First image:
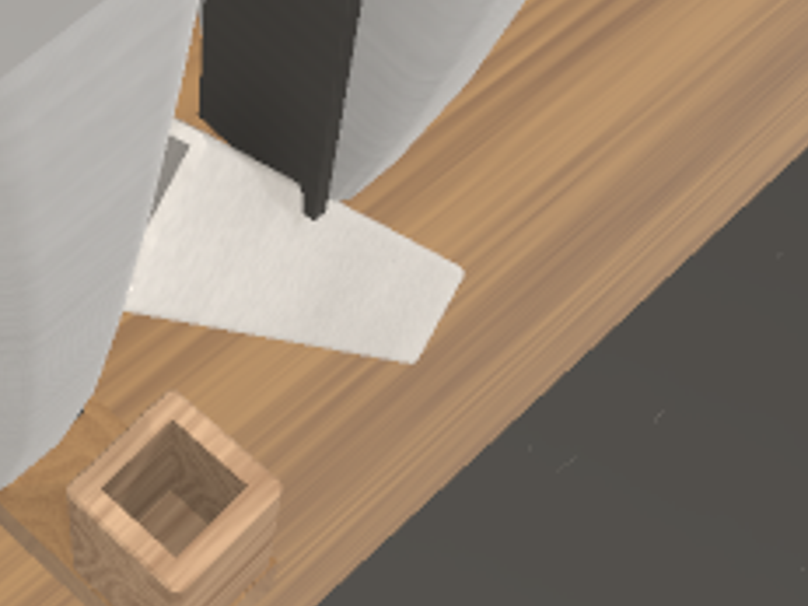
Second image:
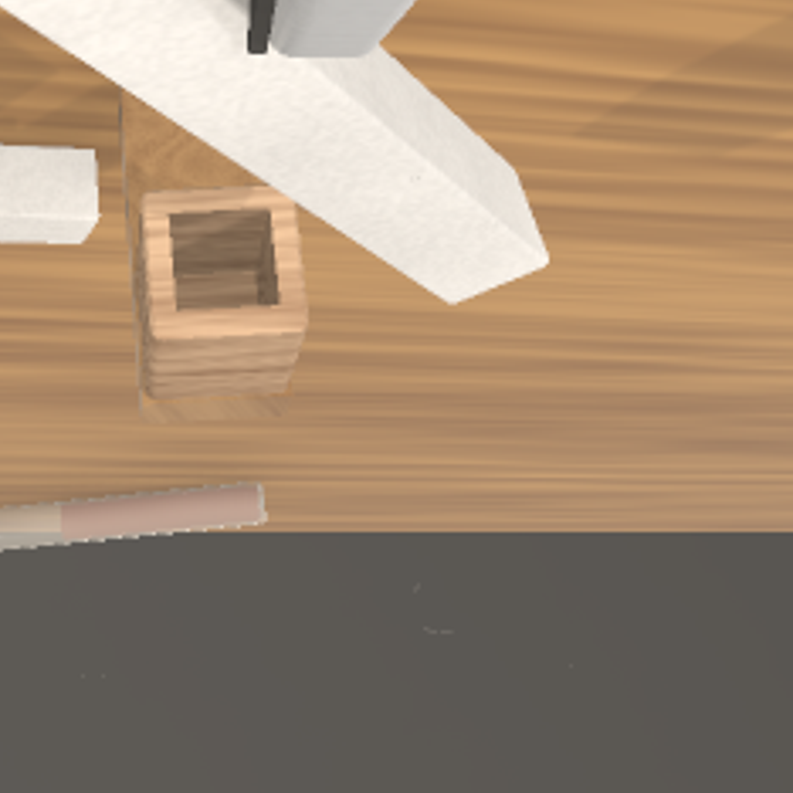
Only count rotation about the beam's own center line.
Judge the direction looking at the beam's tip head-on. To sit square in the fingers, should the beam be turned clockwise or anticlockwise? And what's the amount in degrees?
15° anticlockwise

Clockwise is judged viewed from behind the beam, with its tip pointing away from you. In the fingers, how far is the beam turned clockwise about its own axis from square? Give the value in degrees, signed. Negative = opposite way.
-15
